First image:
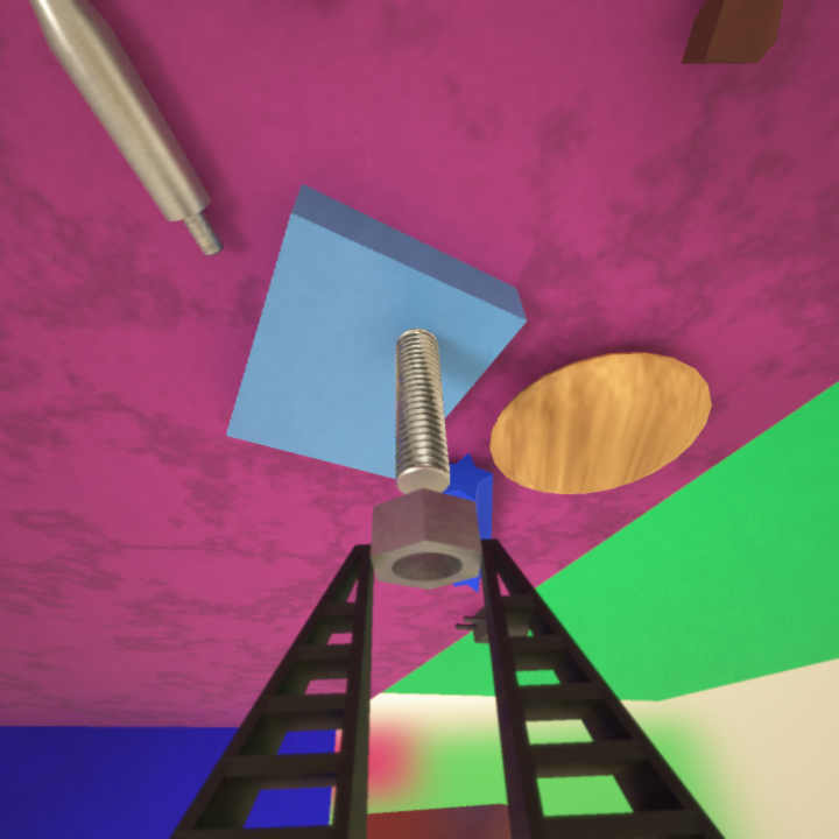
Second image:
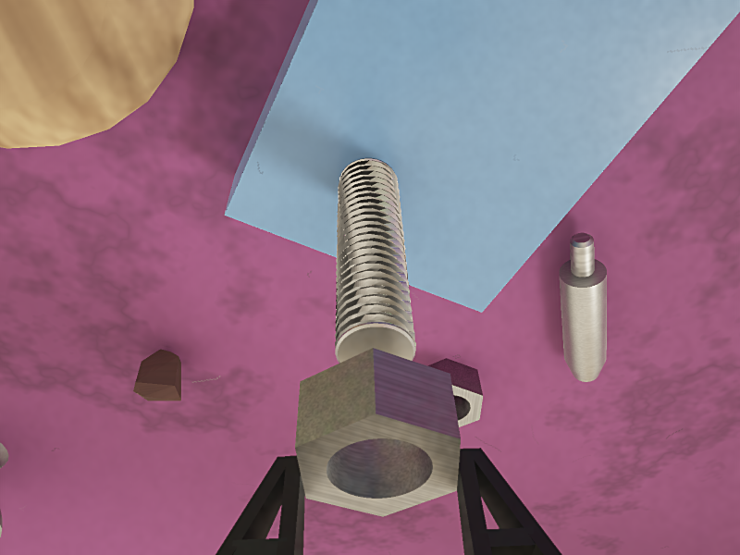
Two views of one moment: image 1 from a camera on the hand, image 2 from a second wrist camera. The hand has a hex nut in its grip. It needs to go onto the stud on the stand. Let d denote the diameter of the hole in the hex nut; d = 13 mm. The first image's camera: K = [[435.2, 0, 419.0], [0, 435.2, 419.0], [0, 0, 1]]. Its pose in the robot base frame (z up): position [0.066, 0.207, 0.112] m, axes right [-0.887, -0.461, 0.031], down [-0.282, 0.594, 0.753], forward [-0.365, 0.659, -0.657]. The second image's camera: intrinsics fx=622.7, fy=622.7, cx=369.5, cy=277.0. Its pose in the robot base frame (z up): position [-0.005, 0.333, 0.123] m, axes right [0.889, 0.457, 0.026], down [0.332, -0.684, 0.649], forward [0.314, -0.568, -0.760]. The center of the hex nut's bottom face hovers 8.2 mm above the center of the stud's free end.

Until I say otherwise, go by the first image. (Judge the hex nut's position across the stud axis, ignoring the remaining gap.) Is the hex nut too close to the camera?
Yes.

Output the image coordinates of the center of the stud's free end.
[422, 483]

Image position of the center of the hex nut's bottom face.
[424, 517]

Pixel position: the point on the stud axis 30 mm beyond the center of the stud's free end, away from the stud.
[429, 637]

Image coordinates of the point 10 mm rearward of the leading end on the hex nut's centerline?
[427, 566]

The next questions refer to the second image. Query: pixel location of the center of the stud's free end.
[375, 353]

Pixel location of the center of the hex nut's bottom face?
[376, 402]

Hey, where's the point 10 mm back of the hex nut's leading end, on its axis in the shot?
[379, 468]

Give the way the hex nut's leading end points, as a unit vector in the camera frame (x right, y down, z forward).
[-0.03, -0.65, 0.76]

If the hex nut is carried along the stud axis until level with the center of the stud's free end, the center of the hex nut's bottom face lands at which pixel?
[374, 357]

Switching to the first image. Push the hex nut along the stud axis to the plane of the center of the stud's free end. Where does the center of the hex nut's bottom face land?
[423, 481]
